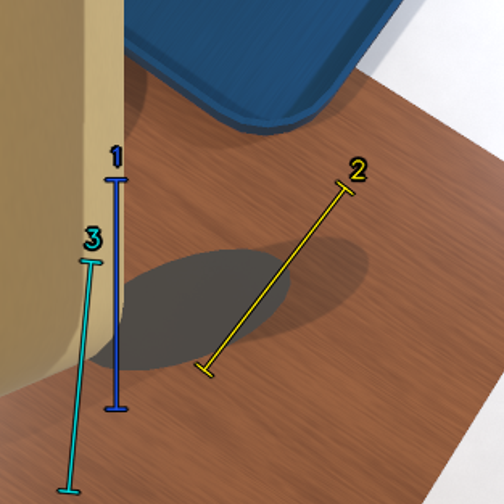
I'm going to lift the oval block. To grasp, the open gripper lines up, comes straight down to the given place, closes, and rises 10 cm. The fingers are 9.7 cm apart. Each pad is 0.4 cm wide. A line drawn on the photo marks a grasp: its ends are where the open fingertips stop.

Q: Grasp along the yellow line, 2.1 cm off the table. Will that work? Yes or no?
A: No
